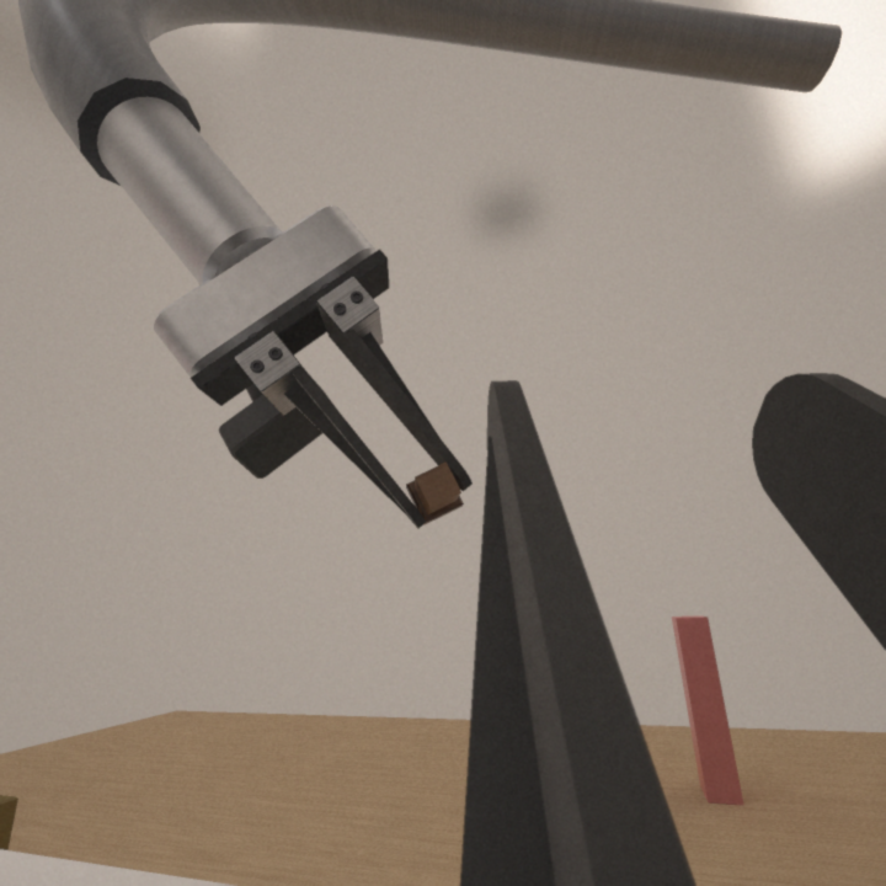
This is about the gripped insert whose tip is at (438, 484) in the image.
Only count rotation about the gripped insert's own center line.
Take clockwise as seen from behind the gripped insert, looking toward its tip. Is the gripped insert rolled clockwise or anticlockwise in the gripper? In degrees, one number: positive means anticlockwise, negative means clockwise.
13
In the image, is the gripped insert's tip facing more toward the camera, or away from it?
toward
